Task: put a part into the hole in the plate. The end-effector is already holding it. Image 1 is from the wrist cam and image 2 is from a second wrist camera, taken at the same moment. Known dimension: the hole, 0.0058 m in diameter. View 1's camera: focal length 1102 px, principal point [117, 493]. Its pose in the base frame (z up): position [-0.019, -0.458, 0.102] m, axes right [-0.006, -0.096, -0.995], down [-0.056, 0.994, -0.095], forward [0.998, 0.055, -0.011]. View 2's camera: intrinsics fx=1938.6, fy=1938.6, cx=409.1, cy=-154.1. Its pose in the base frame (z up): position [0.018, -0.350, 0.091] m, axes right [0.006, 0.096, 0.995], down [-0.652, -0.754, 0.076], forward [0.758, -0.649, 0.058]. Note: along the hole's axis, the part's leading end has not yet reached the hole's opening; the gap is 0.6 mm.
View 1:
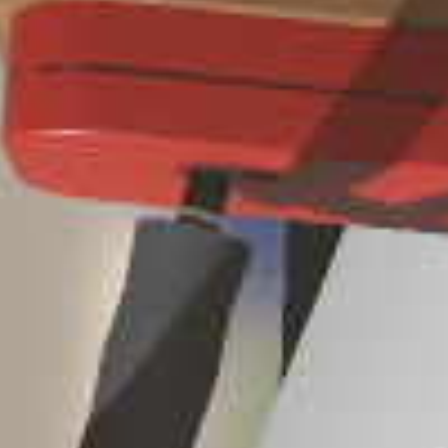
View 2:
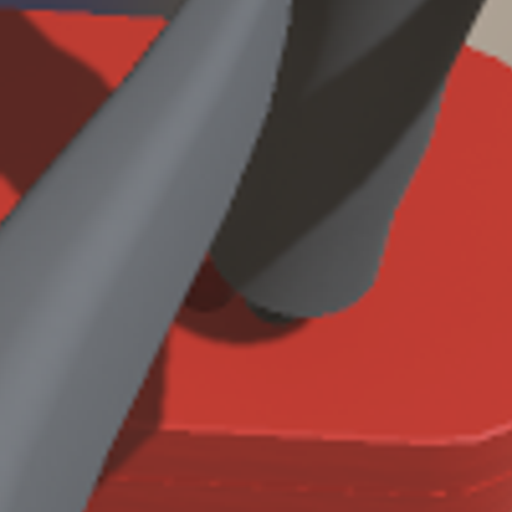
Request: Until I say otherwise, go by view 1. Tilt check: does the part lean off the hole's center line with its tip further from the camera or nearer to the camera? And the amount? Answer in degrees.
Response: further, 1 degree

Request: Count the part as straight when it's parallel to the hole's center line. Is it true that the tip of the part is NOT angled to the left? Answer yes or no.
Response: yes

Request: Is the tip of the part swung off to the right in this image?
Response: Yes.

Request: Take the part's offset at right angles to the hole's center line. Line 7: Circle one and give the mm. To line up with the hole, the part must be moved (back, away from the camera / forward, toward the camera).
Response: Back, away from the camera, 2.2 mm

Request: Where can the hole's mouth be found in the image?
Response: [260, 176]

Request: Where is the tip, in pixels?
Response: [212, 173]

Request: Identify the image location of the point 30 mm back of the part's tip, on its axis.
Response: [148, 406]

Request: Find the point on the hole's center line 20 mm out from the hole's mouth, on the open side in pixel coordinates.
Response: [242, 335]

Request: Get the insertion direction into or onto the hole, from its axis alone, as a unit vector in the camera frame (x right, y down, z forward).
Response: [0.10, -0.99, -0.11]

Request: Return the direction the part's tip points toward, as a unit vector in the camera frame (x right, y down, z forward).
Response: [0.26, -0.96, -0.10]

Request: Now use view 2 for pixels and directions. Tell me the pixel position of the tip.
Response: [273, 300]

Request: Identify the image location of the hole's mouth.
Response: [204, 285]

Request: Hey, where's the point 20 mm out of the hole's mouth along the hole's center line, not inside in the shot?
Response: [212, 125]

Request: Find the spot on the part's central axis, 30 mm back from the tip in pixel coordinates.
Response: [358, 61]

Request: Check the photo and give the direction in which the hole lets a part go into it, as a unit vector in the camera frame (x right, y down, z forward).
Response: [-0.10, 0.79, 0.61]

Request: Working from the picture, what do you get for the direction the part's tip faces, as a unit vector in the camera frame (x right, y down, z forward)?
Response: [-0.26, 0.76, 0.59]

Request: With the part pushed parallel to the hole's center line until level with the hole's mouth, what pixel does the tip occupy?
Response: [273, 304]

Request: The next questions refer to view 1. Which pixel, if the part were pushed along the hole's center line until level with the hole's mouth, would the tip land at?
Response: [212, 168]
